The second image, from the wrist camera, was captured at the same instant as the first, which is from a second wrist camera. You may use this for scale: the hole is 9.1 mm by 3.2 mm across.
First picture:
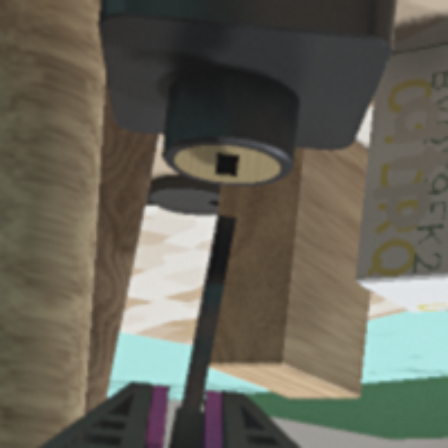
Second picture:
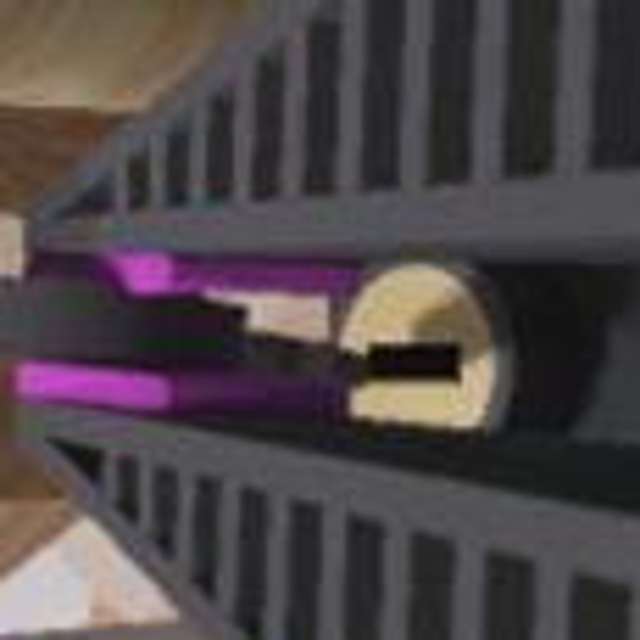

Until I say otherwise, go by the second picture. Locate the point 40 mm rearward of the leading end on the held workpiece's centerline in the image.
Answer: [62, 322]
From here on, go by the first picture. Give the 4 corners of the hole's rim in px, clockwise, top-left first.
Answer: [216, 152], [240, 154], [237, 176], [214, 174]
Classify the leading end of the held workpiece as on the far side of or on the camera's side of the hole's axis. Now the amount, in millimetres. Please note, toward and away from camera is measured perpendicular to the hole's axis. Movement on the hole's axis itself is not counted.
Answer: Camera's side, 0.6 mm
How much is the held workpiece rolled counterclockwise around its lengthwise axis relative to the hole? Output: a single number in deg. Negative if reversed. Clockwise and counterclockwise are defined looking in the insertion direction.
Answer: -1
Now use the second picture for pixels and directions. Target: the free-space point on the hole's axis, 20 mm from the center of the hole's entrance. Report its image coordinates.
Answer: [238, 361]
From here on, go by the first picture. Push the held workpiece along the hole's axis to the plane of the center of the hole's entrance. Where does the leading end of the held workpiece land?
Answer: [231, 163]
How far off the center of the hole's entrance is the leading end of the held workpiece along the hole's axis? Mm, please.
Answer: 7.9 mm
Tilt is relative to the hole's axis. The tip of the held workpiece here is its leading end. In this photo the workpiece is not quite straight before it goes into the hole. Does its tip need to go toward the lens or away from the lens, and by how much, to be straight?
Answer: Toward the lens, 13°
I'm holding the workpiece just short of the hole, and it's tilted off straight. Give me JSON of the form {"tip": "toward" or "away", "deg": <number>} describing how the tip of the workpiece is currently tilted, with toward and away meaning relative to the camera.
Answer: {"tip": "away", "deg": 13}
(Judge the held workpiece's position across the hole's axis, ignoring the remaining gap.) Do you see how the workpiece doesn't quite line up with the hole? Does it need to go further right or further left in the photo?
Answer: It needs to go further left.
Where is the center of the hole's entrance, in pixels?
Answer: [227, 164]
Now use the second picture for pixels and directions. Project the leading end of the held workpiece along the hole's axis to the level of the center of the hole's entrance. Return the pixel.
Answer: [420, 371]
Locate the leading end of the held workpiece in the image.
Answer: [353, 371]
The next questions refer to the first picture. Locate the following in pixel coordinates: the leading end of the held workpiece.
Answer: [226, 220]
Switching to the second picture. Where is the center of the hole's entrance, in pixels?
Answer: [414, 363]
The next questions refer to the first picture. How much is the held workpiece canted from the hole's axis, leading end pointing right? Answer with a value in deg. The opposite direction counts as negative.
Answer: 4
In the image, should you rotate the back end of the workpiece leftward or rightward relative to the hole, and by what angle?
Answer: Rightward, 4°
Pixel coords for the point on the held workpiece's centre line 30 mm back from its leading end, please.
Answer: [188, 424]
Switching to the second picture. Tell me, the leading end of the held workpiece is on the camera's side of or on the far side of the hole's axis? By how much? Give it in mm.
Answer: Camera's side, 0.6 mm
